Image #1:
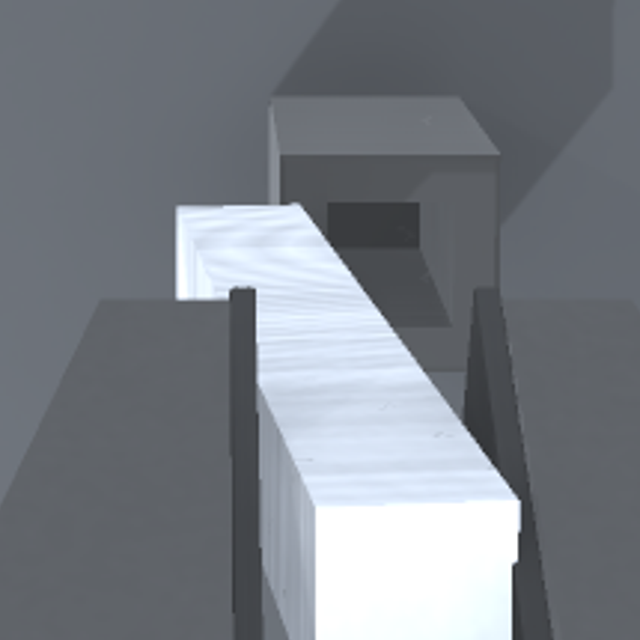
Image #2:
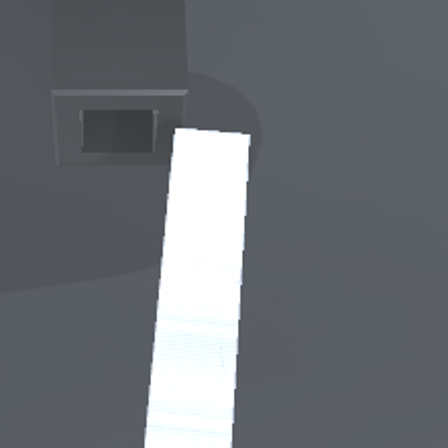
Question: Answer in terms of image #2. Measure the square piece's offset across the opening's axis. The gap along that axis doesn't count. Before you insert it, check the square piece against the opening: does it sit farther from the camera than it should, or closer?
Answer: Farther

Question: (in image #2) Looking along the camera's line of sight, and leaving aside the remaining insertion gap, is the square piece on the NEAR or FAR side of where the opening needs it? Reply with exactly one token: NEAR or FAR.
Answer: FAR

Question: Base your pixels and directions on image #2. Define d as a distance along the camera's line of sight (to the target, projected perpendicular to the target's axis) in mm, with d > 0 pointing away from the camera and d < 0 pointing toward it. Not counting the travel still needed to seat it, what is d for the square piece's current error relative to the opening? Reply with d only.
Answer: 1.1

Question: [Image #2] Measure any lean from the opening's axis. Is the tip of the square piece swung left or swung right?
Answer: It's swung right.

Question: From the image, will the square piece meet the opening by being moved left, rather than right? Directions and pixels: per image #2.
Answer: Yes
